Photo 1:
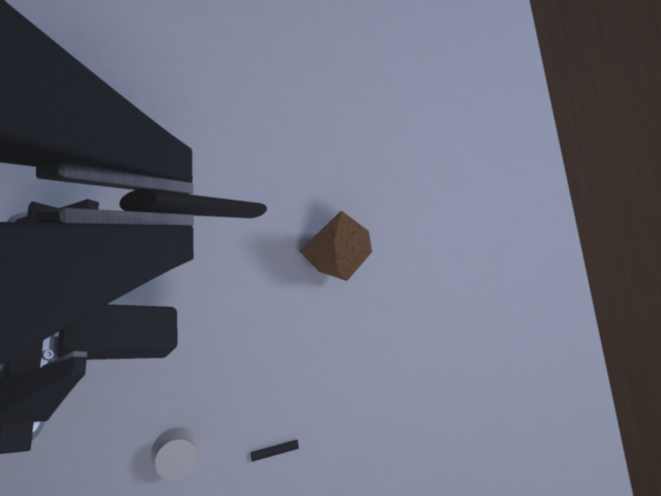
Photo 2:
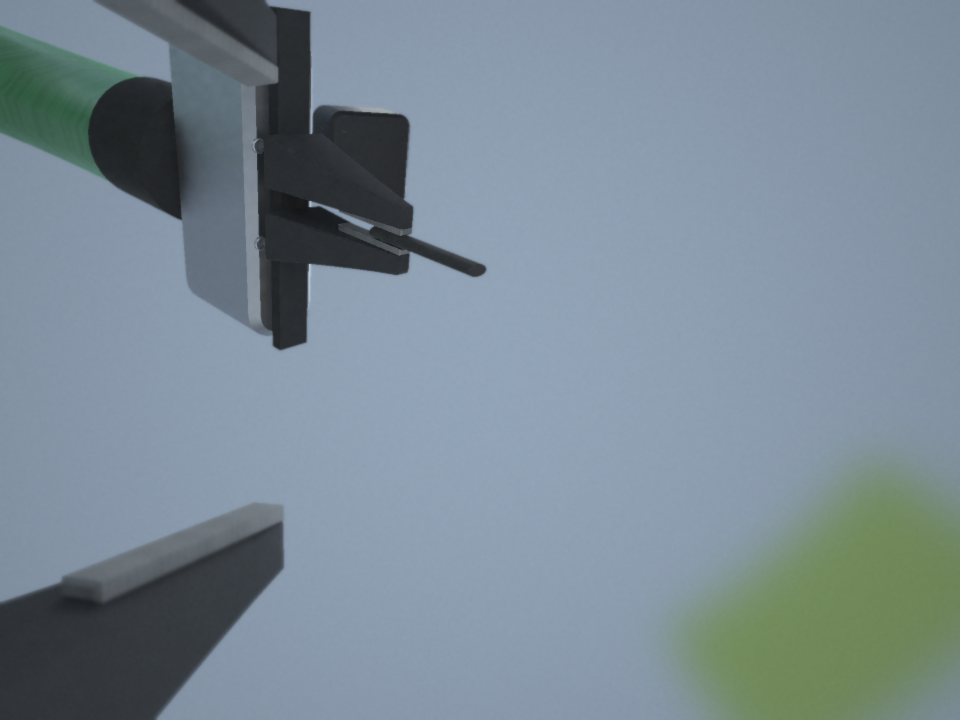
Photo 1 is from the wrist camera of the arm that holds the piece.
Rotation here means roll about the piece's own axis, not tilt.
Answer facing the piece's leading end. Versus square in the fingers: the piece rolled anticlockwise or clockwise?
clockwise

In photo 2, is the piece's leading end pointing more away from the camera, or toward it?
toward
